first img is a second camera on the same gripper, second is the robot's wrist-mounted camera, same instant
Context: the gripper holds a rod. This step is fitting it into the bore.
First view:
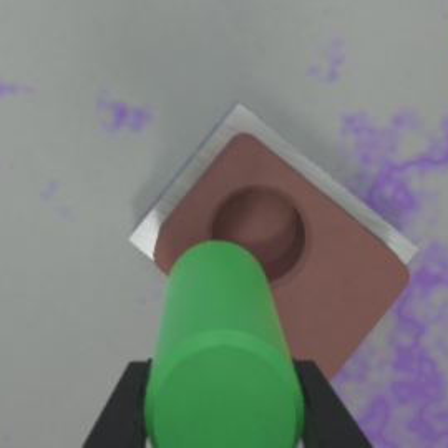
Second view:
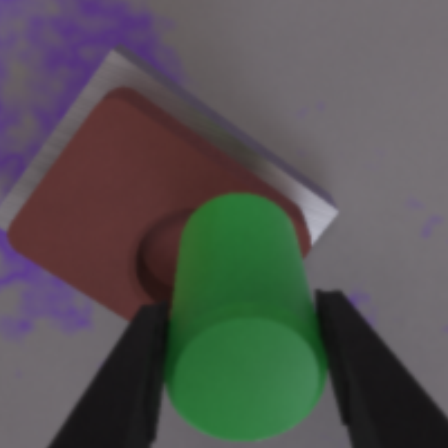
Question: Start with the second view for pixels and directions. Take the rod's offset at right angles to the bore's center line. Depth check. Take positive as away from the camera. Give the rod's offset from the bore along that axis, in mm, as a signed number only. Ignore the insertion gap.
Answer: -13
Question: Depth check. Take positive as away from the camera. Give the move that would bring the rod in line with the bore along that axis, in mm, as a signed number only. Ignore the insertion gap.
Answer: +13
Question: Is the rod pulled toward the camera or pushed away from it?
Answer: pulled
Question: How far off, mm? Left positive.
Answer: -14 mm
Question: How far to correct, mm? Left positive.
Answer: 14 mm
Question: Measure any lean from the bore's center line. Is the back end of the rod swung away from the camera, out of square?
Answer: Yes
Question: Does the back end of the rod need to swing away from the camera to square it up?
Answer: No
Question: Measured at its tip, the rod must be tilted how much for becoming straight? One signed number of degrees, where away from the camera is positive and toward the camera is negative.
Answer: +3°
